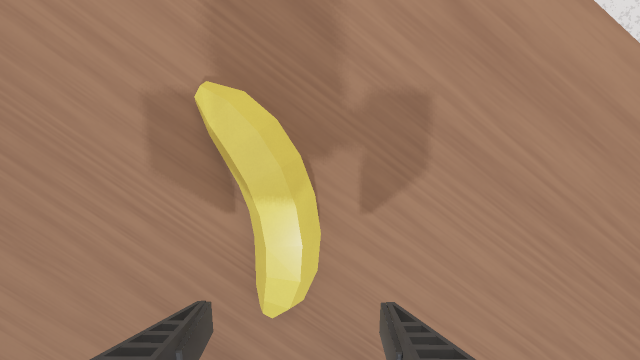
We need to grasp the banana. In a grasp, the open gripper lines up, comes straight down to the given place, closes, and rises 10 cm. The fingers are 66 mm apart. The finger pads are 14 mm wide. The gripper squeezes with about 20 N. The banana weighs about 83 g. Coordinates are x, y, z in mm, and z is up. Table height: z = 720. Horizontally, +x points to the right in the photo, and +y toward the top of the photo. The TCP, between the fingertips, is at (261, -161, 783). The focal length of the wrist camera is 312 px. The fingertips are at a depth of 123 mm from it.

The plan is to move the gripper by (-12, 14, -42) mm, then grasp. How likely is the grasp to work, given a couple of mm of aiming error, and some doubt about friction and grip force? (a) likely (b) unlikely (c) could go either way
c

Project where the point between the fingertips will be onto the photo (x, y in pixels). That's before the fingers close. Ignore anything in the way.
(279, 240)

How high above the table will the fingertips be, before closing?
21 mm

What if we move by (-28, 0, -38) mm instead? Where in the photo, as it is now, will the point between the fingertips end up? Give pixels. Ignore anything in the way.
(247, 270)

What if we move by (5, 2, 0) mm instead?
(308, 311)
